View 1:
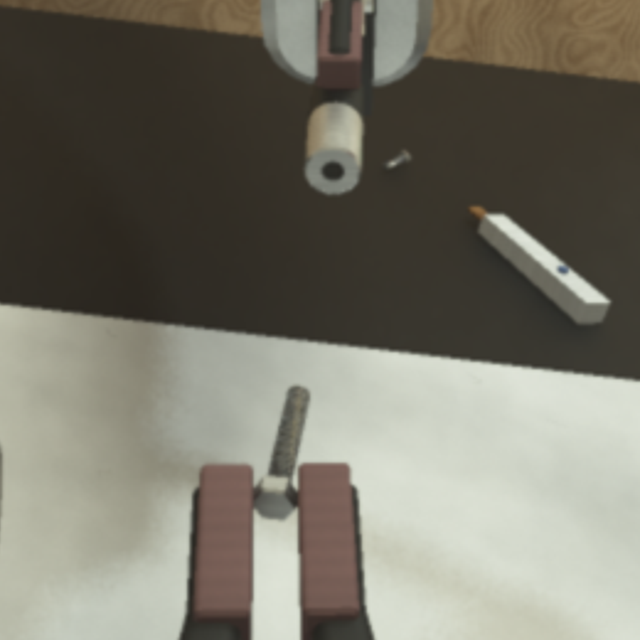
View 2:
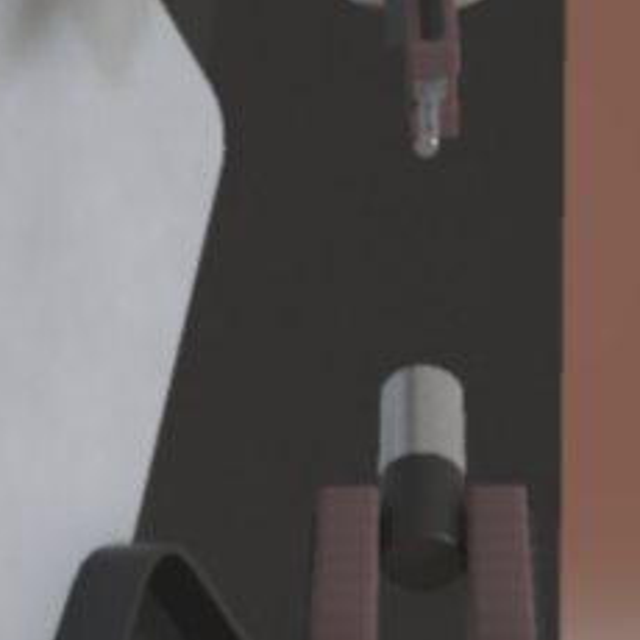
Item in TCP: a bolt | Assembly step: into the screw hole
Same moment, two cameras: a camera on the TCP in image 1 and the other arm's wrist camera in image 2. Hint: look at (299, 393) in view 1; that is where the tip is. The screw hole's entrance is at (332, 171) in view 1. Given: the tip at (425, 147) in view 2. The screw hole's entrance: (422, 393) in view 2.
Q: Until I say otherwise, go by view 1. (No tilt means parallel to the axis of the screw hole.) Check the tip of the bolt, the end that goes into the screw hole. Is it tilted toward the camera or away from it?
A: Away from it

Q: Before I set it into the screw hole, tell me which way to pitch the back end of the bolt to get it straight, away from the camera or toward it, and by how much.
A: Away from the camera by 2.0°

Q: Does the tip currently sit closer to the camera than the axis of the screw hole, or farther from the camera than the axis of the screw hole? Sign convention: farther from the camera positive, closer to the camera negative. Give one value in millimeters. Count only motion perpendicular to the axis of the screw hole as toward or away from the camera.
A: -0.5

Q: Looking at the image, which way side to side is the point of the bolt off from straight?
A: Right

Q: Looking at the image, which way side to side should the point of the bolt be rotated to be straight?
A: Left
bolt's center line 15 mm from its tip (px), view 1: (279, 478)
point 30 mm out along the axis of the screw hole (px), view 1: (326, 294)
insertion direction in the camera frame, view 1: [0.04, -0.57, 0.82]
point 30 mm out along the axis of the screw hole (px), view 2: (421, 225)
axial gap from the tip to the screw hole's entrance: 50.5 mm
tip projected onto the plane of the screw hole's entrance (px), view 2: (427, 410)
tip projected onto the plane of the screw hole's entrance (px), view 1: (315, 167)

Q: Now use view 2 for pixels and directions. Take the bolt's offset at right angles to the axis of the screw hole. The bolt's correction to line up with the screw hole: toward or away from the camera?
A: Toward

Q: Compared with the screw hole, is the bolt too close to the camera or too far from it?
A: Too far

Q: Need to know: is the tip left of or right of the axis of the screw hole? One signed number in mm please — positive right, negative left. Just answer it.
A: 0.6
